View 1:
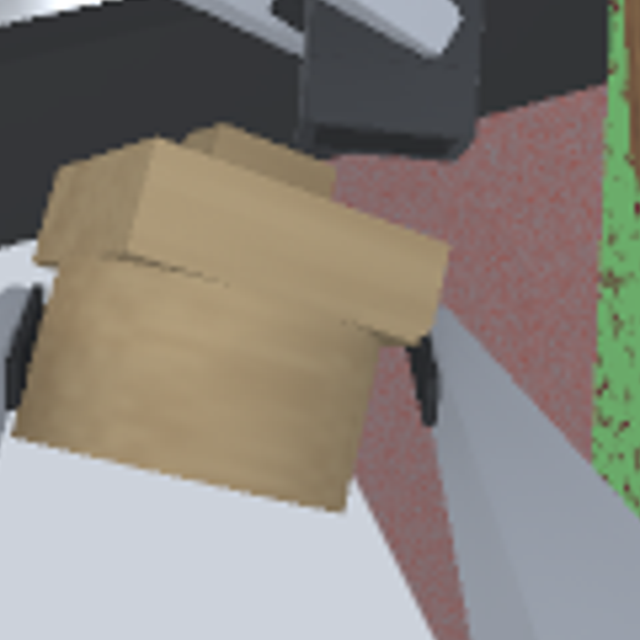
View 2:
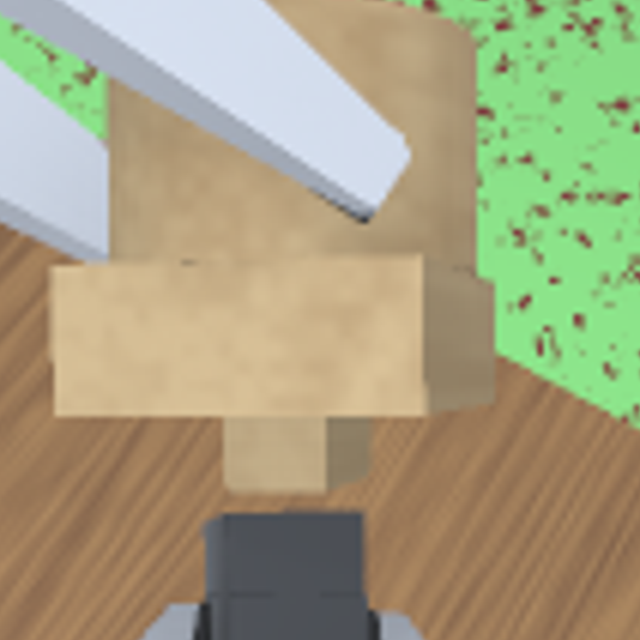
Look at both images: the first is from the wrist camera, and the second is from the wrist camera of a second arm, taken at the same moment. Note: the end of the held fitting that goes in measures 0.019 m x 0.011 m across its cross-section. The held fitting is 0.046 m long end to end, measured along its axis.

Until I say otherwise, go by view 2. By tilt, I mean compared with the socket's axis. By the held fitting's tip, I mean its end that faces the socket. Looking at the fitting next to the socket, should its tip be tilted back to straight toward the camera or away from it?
Its tip should be tilted back toward the camera.
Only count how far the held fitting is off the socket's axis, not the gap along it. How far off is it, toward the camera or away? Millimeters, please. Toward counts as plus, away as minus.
+16.9 mm
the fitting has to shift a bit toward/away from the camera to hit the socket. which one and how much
away, 16.9 mm
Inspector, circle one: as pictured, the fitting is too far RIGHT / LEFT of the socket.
Right
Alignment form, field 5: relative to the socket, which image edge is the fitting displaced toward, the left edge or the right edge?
Right edge
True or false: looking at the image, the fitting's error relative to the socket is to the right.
True
